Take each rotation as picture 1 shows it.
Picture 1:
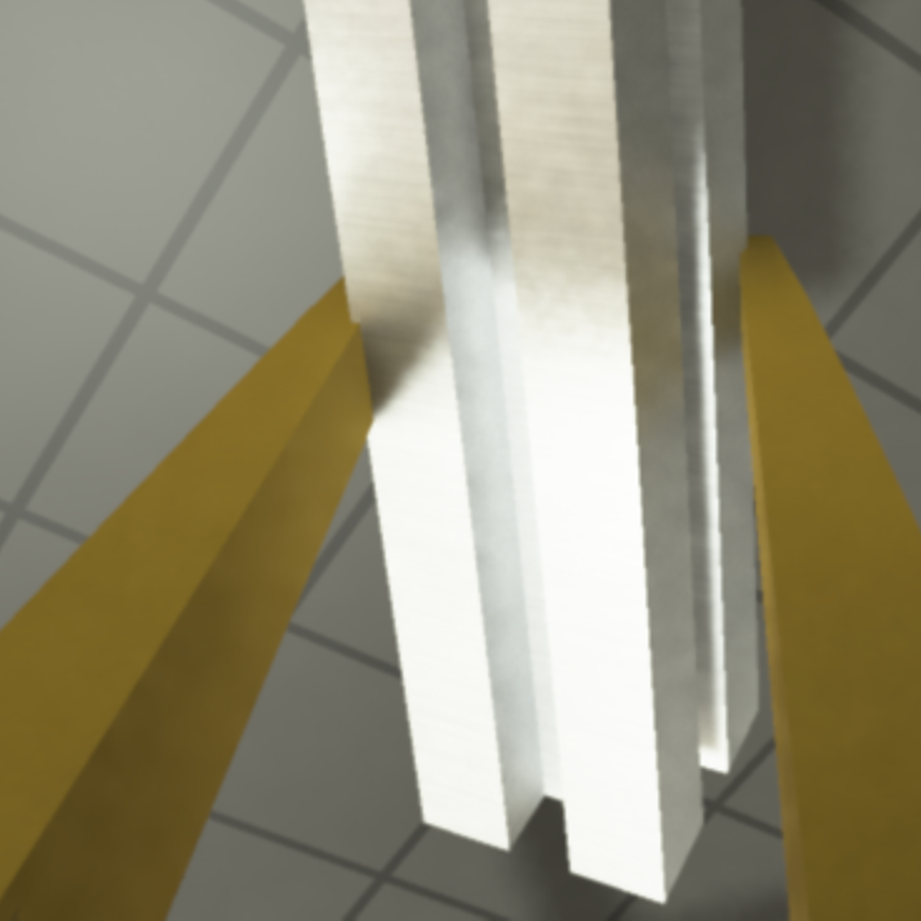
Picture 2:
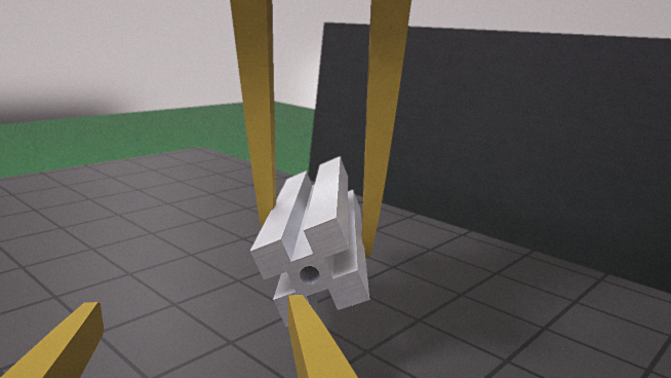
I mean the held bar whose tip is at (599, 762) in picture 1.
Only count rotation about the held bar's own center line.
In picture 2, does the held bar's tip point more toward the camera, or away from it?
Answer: Toward

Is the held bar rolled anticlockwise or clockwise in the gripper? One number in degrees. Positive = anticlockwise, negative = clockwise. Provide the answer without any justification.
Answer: -22

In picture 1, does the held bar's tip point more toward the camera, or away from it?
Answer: Away
